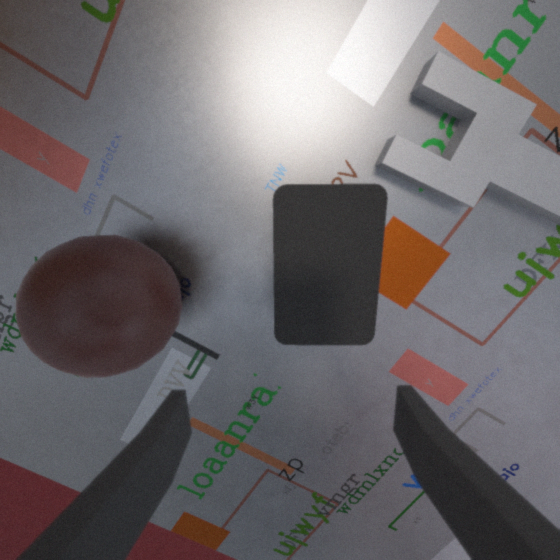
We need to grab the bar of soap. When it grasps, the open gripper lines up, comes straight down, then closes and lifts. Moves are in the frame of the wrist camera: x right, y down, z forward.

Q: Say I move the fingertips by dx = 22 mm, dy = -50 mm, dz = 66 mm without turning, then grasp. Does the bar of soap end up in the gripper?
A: Yes.

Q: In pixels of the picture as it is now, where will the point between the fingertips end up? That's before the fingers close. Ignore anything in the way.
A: (327, 259)

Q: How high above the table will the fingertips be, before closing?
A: 13 mm

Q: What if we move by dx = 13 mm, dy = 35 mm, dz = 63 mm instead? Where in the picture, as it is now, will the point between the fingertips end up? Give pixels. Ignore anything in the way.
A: (310, 423)

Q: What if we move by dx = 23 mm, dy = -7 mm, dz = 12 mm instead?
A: (356, 375)

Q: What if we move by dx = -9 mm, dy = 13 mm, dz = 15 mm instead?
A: (262, 427)

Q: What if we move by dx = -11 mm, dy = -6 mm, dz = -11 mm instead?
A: (251, 407)
